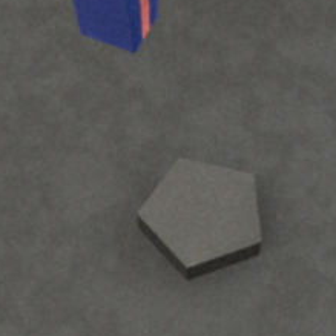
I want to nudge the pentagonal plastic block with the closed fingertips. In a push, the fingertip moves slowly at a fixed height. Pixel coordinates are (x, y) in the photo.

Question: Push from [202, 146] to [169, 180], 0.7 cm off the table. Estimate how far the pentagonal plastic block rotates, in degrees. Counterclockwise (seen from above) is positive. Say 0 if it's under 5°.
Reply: 26
